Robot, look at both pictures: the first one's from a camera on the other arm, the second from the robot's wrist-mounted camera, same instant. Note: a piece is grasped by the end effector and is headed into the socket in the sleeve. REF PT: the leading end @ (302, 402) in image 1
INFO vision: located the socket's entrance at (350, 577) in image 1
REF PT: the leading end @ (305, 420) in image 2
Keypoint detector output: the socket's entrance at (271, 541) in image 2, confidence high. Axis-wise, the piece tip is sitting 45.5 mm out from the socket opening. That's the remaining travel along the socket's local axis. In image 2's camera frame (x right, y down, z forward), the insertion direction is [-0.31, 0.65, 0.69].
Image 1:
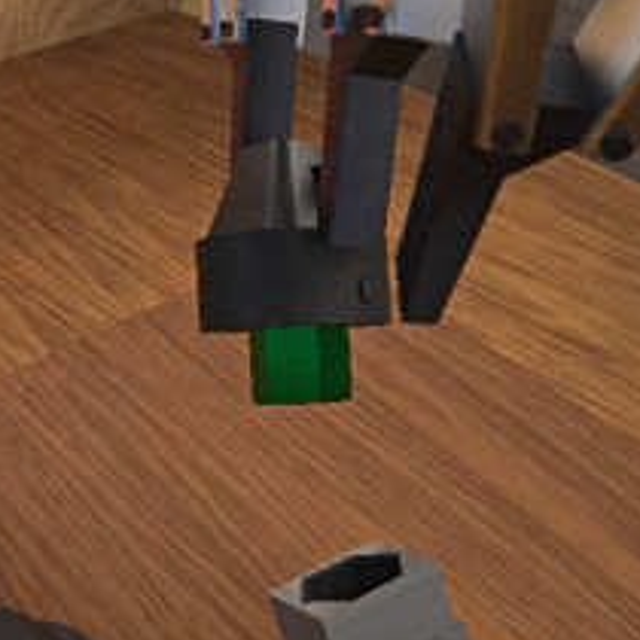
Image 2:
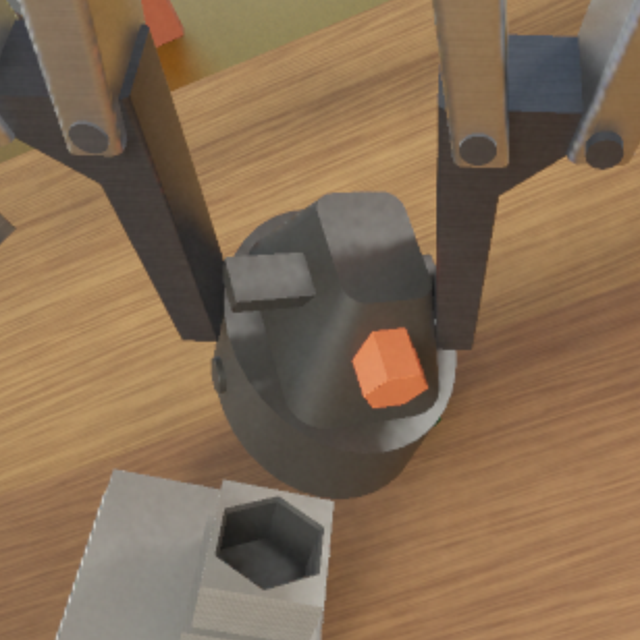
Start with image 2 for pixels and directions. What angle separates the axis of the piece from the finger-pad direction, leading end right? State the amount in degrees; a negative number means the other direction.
-17
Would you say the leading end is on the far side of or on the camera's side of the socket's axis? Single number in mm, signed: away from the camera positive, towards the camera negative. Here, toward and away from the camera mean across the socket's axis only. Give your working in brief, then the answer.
Image 2: leading end at (305, 420), socket at (271, 541)
Image 1: leading end at (302, 402), socket at (350, 577)
Let g be the gap along the axis, d the offset away from image 2's camera, and s the offset to the right in image 2
s ≈ -0.5 mm
In image 2 it looks 26.5 mm out along the axis: 0.6 g + 0.8 d = 26.5
In image 1 it looks 42.1 mm out along the axis: 0.93 g - 0.12 d + 0.35 s = 42.1
Solving: g = 45.3 mm, d = -0.9 mm
Answer: -0.9
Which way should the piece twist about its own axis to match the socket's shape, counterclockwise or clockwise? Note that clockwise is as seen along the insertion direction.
Clockwise
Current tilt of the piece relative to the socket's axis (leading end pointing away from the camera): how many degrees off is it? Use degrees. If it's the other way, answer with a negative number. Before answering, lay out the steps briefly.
If it were straight, the piece would be seen about 45° from end-on
It's seen about 29° from end-on
Its tail end leans 45 - 29 = 16° towards the camera, so its leading end points away from the camera
Answer: 16
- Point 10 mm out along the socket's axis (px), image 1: (339, 540)
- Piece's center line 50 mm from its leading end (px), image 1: (289, 190)
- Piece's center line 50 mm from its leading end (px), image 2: (359, 283)
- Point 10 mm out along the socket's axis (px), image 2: (278, 517)
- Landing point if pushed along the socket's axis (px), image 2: (268, 543)
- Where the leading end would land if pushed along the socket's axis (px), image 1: (355, 576)
